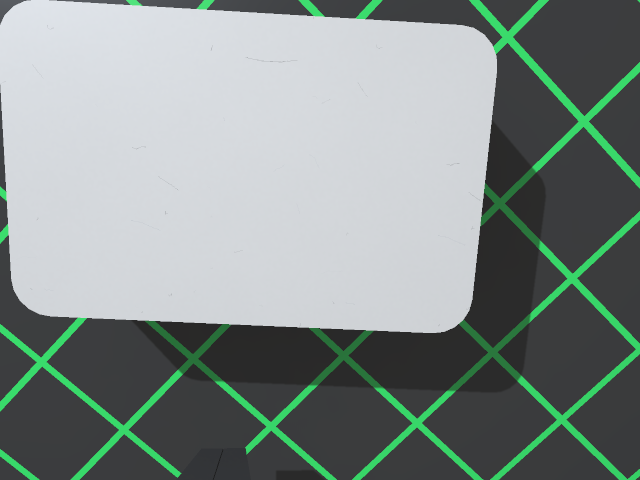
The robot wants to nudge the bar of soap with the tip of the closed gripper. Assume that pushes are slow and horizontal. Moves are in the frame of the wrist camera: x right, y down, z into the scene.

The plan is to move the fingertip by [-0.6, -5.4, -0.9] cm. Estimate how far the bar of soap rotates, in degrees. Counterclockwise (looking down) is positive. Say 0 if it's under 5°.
-15

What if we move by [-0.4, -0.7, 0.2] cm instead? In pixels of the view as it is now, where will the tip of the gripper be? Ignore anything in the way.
[207, 437]
